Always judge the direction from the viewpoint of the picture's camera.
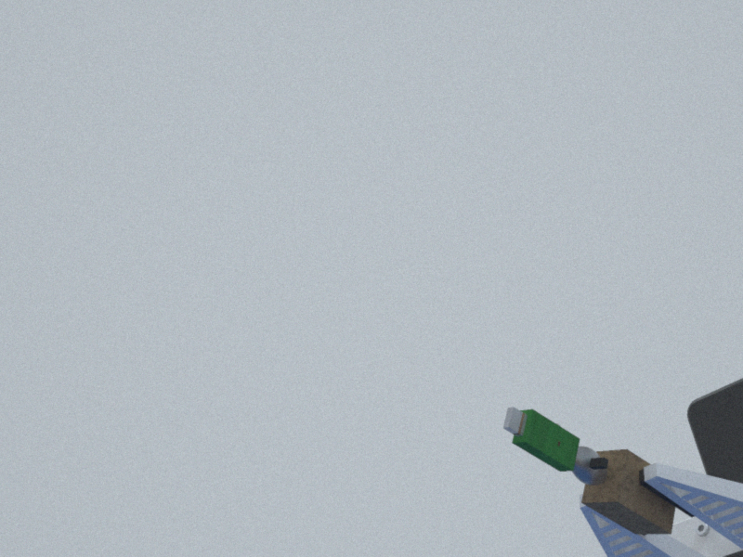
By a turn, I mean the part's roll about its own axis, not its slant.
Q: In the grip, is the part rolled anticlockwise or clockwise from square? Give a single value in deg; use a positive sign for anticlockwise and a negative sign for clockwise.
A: -17

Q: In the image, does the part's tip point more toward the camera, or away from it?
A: toward

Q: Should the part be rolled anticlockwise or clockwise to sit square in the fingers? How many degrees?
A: anticlockwise, 17°
